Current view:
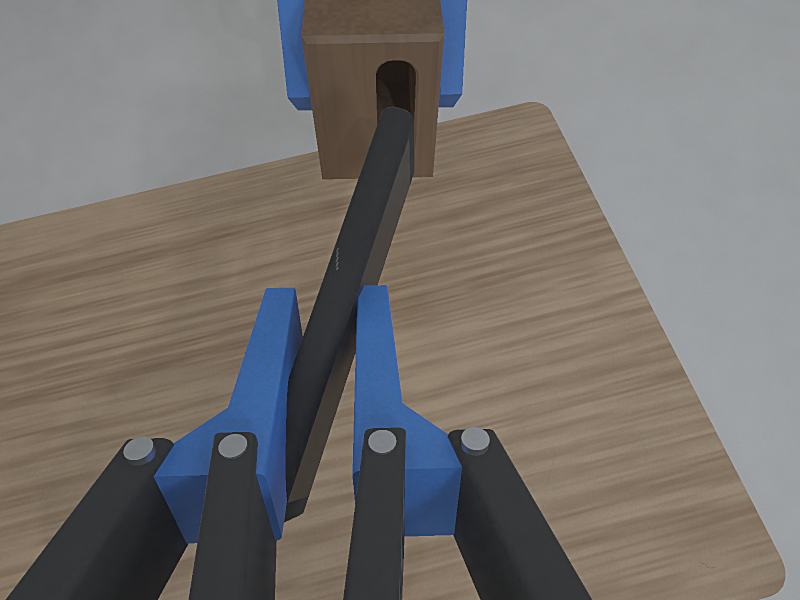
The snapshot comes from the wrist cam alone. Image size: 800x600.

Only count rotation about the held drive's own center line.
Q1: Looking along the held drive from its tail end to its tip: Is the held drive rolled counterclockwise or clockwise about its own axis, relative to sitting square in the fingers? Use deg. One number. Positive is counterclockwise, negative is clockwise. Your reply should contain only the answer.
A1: 3

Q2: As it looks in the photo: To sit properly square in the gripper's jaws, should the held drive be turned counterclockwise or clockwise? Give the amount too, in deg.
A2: Clockwise, 3°

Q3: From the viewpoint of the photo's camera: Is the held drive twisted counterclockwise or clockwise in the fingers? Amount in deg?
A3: Counterclockwise, 3°
